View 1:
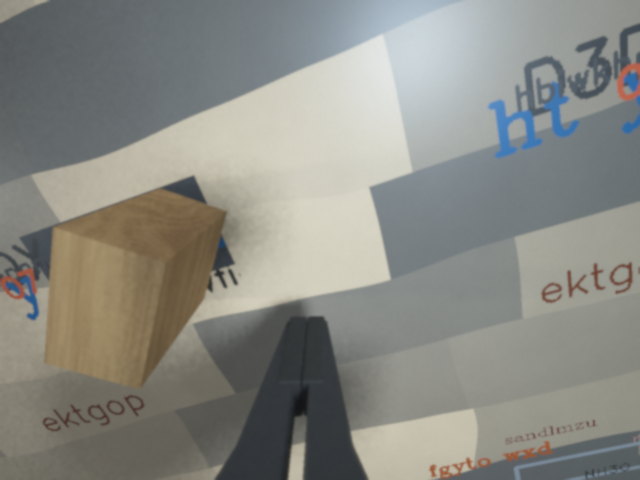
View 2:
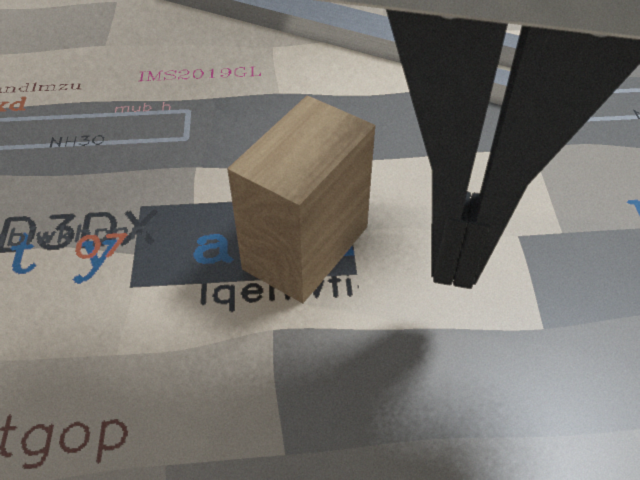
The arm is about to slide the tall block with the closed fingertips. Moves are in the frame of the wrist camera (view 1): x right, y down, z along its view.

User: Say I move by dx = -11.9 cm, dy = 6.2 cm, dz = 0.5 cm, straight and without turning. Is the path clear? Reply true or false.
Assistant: true

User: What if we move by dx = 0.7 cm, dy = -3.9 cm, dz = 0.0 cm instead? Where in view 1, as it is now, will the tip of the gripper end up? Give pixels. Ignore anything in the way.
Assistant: (323, 239)
